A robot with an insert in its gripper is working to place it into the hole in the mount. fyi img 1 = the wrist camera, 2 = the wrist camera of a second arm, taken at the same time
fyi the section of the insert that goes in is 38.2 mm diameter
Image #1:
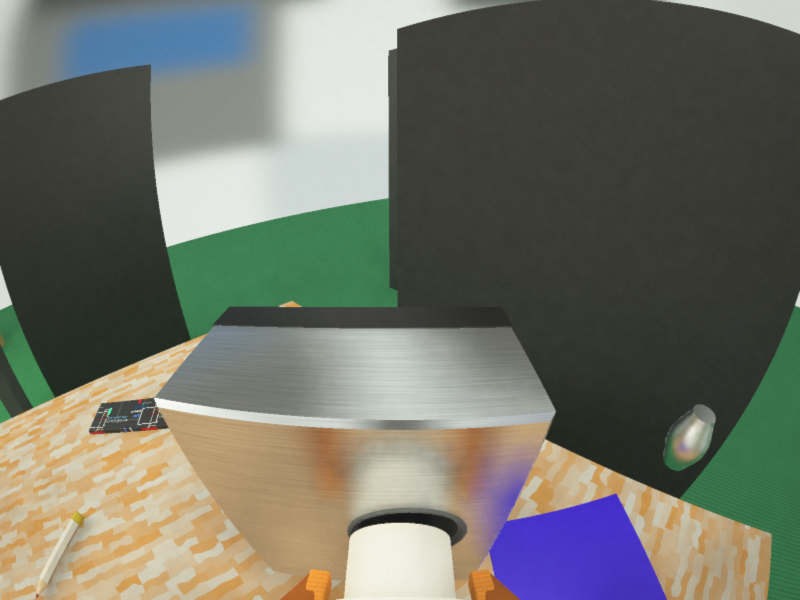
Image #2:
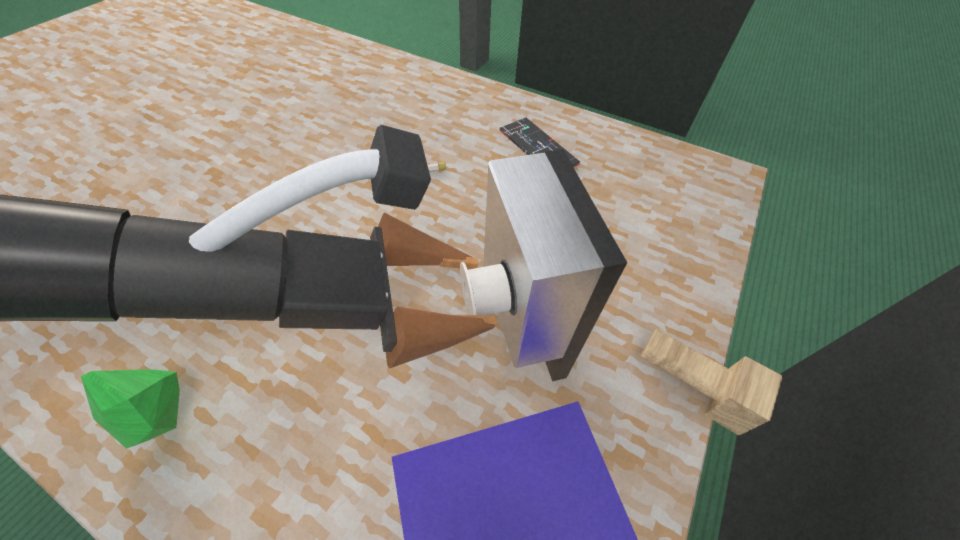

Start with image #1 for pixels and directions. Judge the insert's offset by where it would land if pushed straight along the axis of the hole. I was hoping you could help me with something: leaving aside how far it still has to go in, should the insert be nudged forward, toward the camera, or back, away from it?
forward
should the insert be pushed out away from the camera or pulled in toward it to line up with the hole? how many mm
pulled in toward the camera, 2.8 mm
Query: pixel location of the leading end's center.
[400, 543]
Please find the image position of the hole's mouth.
[407, 536]
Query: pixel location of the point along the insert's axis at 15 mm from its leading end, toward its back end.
[400, 577]
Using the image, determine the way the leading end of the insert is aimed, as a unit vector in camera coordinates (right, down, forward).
[0.00, -0.43, 0.90]
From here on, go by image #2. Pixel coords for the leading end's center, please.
[504, 287]
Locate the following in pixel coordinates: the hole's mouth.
[507, 287]
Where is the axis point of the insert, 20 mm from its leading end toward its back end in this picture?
[480, 291]
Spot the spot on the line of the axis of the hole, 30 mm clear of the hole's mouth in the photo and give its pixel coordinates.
[470, 294]
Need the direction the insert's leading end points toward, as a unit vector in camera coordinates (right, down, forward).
[0.97, -0.18, 0.16]
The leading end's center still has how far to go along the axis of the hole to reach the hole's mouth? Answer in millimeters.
1.6 mm
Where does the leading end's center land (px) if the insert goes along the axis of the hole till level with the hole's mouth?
[506, 286]
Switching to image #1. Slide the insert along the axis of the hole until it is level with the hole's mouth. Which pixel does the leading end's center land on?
[400, 539]
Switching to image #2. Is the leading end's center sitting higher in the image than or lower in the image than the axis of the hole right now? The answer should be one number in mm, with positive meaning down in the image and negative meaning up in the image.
-0.8
